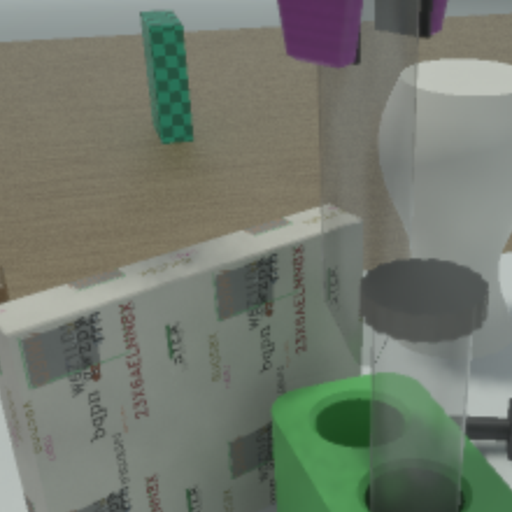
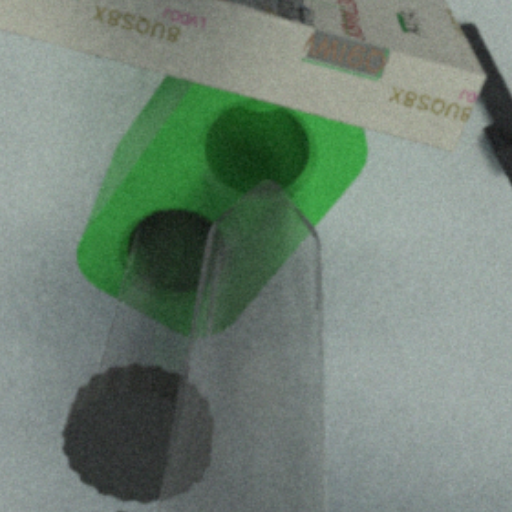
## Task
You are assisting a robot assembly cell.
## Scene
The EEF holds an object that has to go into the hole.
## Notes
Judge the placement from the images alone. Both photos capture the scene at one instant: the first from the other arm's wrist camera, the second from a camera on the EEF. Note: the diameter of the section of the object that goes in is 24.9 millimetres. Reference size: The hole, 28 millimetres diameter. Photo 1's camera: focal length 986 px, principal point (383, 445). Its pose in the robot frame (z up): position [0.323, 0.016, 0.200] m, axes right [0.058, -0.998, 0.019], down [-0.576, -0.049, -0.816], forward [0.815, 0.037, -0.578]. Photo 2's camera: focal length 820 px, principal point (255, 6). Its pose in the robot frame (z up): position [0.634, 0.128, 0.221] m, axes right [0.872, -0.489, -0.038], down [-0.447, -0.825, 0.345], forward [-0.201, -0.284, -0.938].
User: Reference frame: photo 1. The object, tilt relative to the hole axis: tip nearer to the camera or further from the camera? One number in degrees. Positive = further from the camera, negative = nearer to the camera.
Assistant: 1

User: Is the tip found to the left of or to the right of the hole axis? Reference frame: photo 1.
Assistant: right

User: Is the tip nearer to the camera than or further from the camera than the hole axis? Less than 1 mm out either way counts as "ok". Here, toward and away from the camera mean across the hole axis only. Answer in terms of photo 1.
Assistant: further
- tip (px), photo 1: (365, 361)
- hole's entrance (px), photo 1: (360, 417)
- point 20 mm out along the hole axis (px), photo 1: (360, 361)
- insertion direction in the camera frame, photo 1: [-0.02, 0.82, 0.58]
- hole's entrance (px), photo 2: (256, 153)
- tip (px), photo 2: (268, 191)
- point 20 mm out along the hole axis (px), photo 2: (253, 196)
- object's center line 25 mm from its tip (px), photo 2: (263, 257)
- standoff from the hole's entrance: 18.2 mm
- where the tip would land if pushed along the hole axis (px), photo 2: (269, 152)
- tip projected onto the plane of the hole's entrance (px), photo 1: (365, 412)
